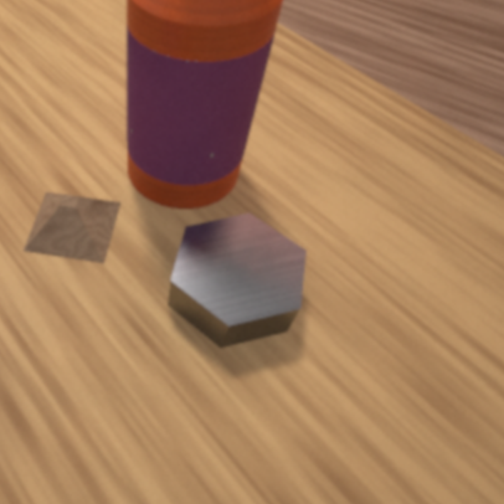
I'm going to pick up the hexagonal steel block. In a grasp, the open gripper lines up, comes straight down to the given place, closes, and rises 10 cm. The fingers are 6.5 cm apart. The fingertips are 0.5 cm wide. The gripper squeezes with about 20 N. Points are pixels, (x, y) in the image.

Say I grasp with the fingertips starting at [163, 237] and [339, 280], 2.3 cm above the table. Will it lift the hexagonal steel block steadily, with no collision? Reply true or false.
false
